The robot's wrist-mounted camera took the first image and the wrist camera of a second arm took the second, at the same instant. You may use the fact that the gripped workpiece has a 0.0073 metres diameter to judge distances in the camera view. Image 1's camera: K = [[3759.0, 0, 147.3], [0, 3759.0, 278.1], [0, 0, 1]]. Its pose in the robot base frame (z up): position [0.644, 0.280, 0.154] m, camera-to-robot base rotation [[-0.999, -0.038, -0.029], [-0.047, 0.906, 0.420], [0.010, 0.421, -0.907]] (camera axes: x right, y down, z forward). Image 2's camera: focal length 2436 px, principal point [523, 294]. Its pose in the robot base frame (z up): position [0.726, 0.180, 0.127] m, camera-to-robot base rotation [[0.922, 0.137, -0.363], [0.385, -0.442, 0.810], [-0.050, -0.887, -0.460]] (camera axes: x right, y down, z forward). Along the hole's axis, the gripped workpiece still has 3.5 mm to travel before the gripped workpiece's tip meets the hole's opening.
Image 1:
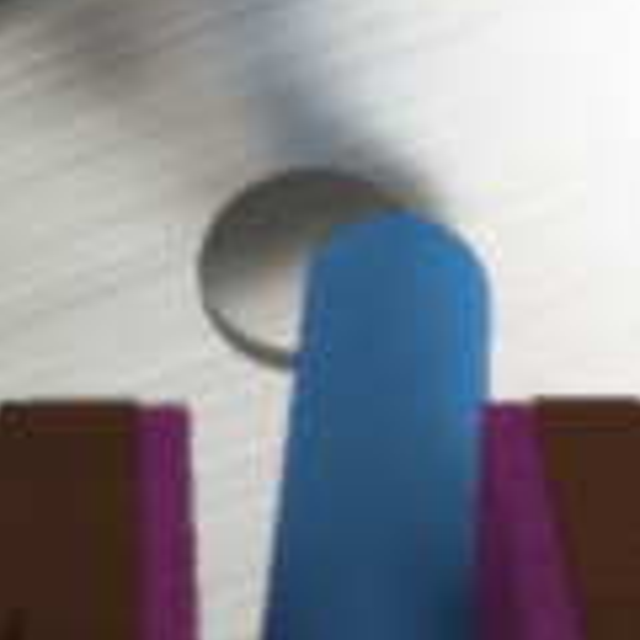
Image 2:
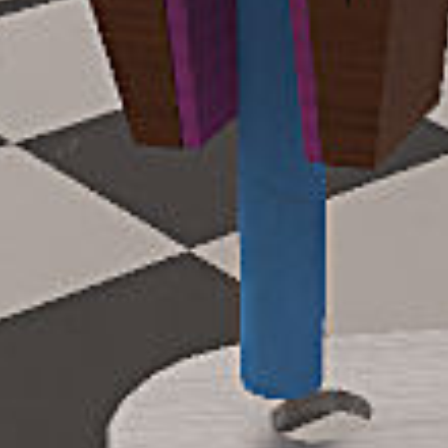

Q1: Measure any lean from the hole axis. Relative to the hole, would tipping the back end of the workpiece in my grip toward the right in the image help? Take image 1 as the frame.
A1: Yes
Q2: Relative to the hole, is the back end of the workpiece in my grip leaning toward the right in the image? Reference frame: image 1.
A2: No
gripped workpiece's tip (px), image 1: [397, 299]
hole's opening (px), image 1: [311, 272]
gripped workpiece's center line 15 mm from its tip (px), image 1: [384, 483]
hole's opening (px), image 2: [321, 414]
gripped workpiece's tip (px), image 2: [282, 377]
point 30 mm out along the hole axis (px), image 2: [289, 98]
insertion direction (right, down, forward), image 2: [0.05, 0.89, 0.46]
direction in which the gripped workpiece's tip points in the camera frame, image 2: [-0.05, 0.87, 0.49]
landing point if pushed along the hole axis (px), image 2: [286, 412]
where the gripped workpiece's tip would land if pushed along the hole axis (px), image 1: [391, 261]
